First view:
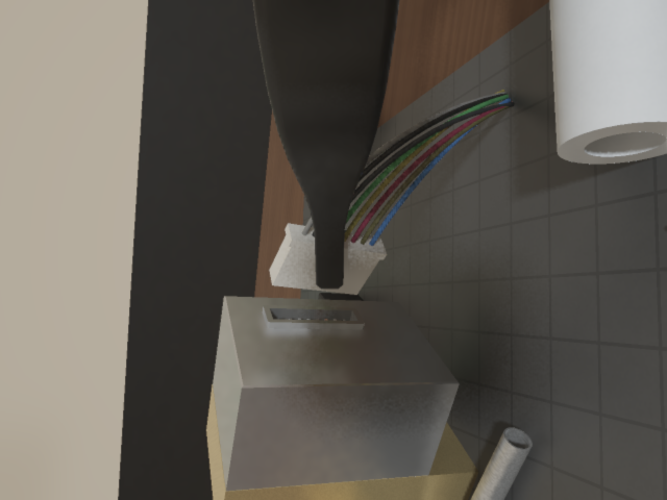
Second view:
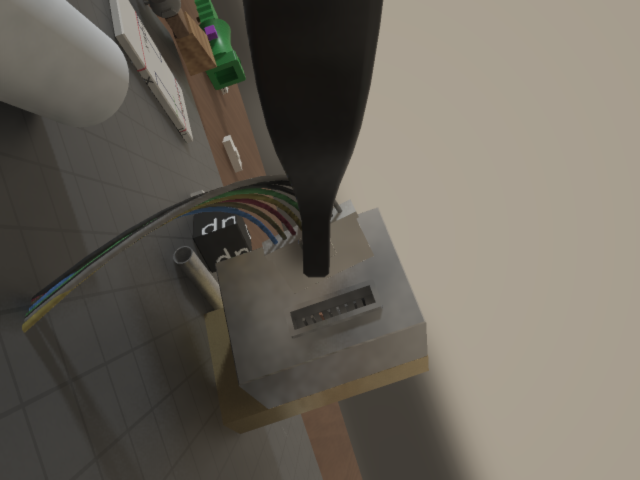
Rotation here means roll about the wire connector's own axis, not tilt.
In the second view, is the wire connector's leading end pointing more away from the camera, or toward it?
away
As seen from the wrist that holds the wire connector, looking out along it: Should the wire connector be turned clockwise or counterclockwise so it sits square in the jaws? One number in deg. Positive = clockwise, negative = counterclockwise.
13.2
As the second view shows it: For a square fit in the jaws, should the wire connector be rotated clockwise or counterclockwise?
clockwise
